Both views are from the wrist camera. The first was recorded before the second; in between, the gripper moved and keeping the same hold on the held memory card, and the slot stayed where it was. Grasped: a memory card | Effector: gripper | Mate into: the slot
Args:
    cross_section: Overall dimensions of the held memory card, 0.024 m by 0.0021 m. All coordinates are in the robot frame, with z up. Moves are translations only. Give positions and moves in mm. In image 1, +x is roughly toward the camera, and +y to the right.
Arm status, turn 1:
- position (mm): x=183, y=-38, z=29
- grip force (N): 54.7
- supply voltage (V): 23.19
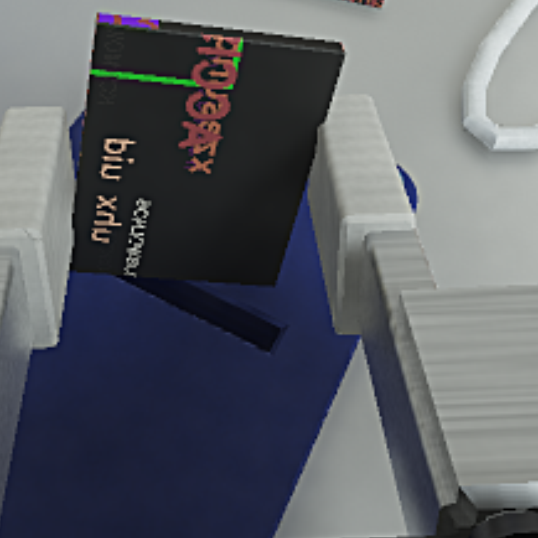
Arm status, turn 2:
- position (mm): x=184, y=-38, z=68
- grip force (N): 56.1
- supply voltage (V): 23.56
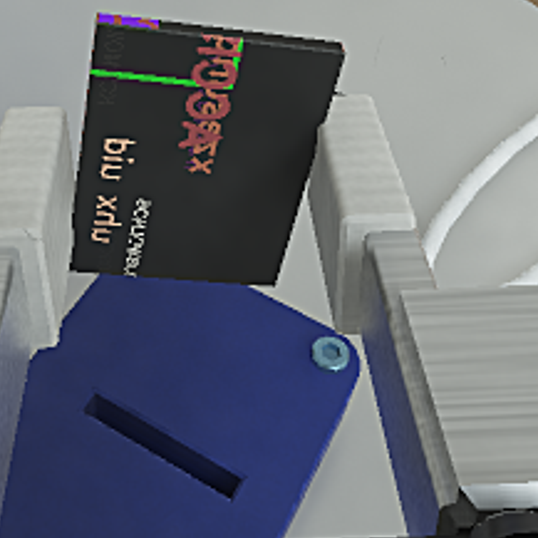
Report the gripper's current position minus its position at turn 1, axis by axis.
x=1, y=0, z=39

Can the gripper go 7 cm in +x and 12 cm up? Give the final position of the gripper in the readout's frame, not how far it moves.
x=254, y=-38, z=188
